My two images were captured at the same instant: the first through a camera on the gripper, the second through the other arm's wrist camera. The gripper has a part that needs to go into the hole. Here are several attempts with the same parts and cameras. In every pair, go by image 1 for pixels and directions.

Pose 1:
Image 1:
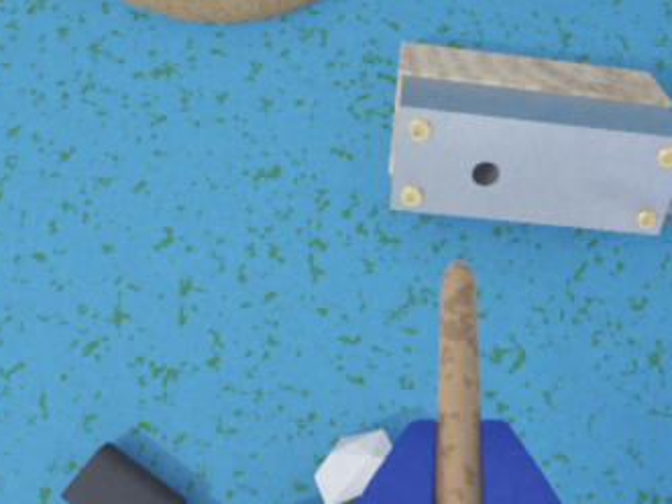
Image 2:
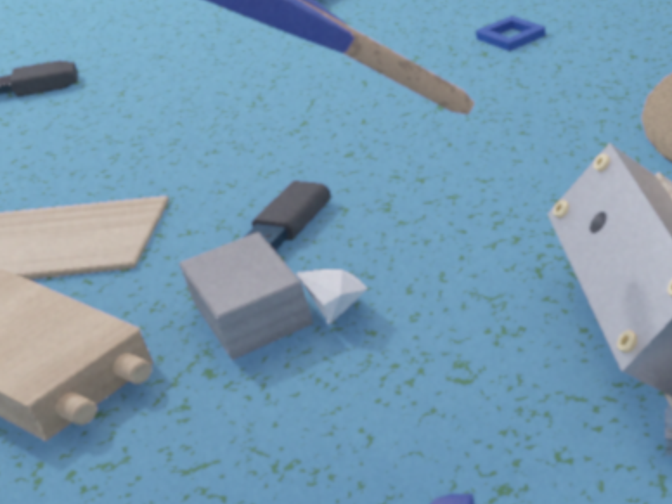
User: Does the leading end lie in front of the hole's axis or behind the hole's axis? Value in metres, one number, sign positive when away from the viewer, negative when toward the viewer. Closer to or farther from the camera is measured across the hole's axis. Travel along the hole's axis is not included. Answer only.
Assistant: -0.007

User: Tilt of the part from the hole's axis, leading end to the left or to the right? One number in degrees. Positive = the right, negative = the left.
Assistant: 3

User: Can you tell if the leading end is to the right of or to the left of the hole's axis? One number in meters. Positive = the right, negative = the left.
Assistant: -0.009

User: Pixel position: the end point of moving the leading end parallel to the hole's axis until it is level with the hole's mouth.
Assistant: [450, 153]

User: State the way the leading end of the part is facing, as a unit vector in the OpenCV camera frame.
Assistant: [0.00, -0.62, 0.79]

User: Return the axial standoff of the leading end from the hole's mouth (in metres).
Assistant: 0.050

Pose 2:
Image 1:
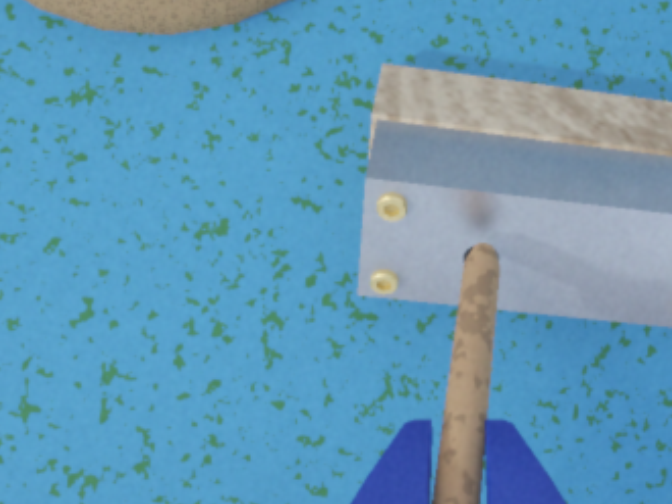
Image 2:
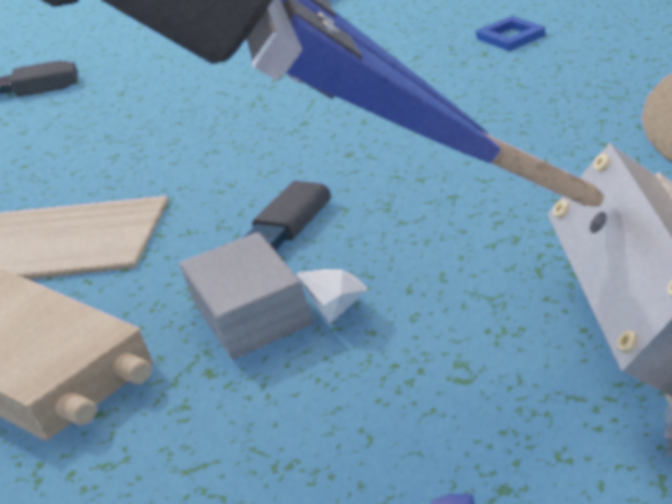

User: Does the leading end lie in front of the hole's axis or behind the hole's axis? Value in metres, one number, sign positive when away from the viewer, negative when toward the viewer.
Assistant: -0.006

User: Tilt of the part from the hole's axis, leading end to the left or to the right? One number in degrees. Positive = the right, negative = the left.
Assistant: 7

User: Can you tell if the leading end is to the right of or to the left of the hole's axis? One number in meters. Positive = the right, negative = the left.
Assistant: 0.001

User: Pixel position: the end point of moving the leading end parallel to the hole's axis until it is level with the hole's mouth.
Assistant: [483, 236]

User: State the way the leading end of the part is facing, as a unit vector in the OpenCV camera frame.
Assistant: [0.11, -0.72, 0.68]

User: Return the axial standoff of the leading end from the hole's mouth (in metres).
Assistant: 0.004
